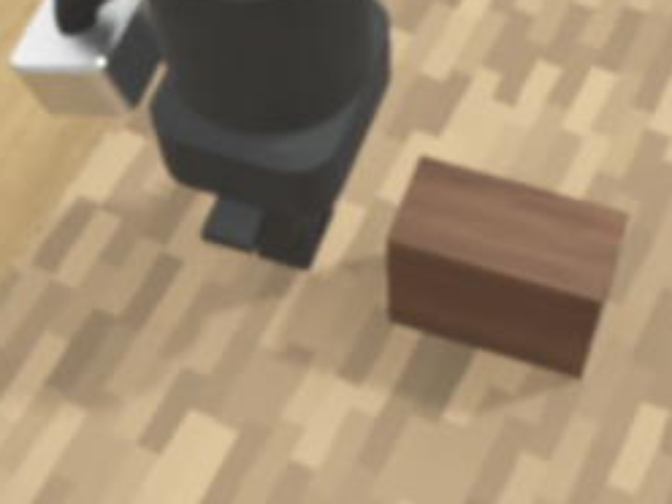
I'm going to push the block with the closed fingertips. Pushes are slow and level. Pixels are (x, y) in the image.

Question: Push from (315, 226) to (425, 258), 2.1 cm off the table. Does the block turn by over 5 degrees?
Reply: No.
